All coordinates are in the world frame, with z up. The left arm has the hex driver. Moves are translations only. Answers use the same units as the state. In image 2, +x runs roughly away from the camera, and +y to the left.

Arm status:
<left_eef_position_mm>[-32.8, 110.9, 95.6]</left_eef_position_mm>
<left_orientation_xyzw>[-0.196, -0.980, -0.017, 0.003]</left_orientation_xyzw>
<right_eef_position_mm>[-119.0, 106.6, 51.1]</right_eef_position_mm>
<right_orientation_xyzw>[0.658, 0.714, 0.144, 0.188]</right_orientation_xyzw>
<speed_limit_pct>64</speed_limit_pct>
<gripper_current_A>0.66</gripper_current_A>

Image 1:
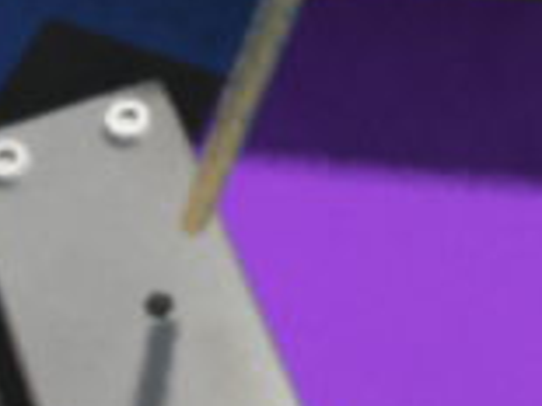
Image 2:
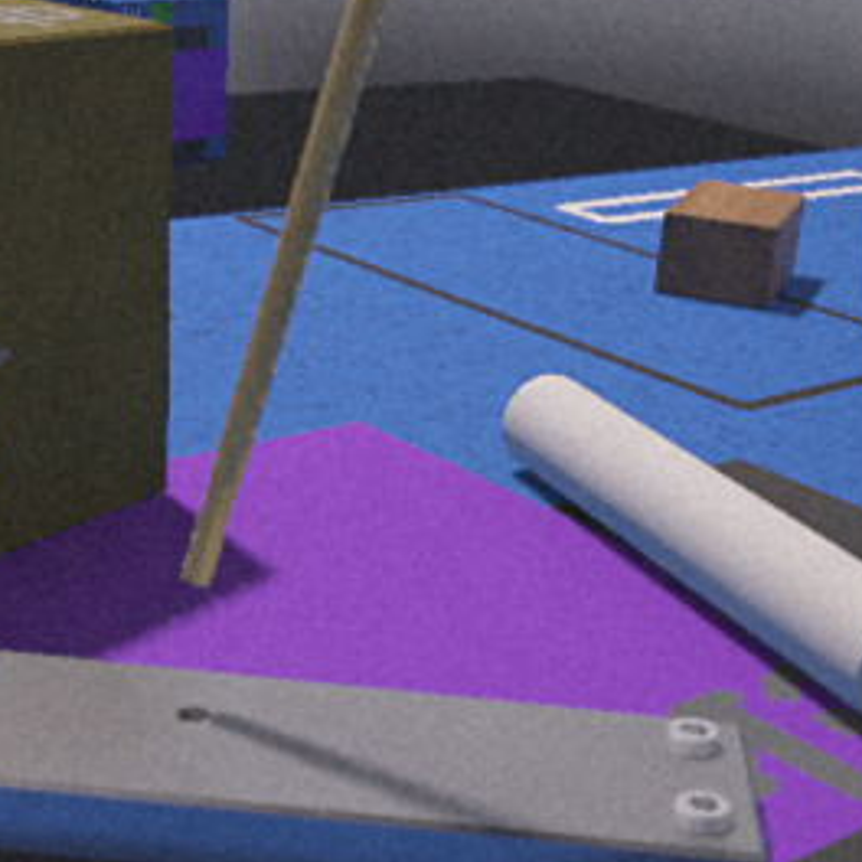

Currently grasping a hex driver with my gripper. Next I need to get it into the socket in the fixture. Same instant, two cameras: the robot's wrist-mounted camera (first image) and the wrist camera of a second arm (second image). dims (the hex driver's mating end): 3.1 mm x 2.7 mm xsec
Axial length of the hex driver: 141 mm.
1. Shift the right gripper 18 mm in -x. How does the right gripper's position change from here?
[-18.0, 0.0, 0.0]
